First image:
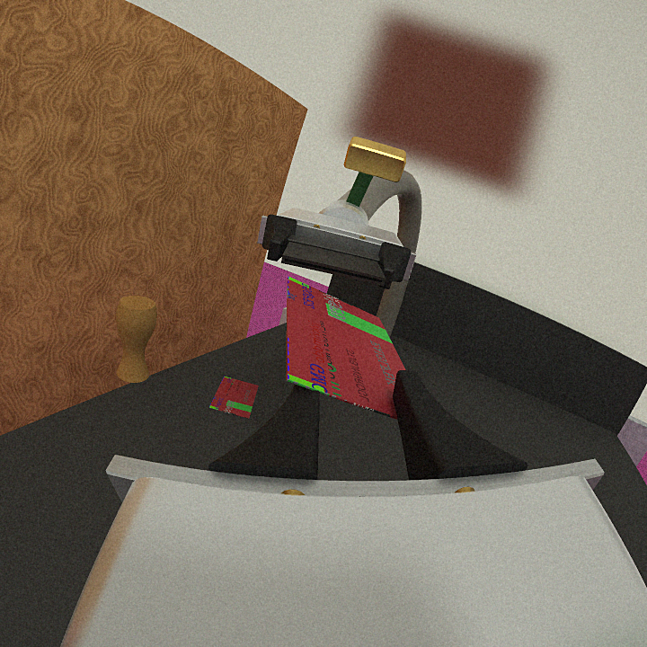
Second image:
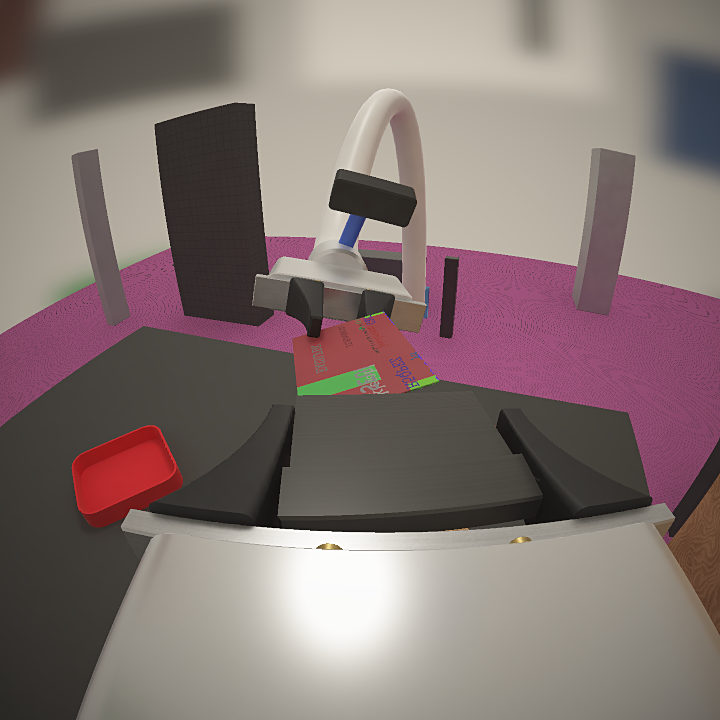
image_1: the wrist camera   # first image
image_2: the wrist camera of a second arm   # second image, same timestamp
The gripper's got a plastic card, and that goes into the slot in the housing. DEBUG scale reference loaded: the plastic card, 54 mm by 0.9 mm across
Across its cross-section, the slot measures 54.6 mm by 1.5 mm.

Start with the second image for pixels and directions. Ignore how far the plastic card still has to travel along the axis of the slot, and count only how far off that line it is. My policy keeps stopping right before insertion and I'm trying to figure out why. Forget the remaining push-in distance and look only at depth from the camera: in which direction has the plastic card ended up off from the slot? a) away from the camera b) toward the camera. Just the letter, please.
a
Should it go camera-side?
Yes.
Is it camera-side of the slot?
No.
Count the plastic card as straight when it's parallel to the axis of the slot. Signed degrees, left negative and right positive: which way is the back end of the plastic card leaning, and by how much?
-6°
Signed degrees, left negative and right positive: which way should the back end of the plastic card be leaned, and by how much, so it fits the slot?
+6°
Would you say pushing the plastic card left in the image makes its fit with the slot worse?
Yes
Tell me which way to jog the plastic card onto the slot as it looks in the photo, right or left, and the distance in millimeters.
Right, 5 millimeters
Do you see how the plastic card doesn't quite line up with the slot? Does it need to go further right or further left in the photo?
It needs to go further right.
